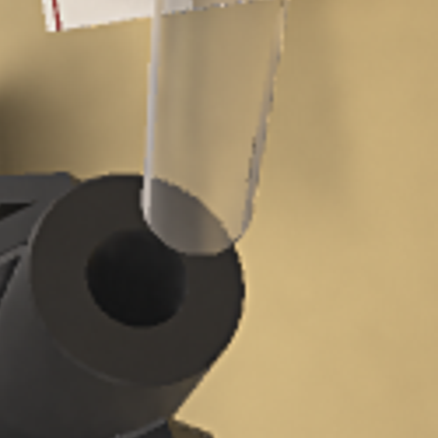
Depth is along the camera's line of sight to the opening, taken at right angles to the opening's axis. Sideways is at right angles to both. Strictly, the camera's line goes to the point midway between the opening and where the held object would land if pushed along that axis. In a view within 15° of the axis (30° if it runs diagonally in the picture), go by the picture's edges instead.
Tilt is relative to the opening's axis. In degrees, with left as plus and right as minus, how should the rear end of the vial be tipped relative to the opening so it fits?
-11°
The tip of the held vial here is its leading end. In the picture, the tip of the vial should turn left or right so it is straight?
left
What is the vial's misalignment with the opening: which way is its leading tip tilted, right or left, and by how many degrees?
Right, 11 degrees
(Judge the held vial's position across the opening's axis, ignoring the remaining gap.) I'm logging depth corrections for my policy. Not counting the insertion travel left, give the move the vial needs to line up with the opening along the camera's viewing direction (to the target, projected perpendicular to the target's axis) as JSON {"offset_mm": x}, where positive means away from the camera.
{"offset_mm": 3}
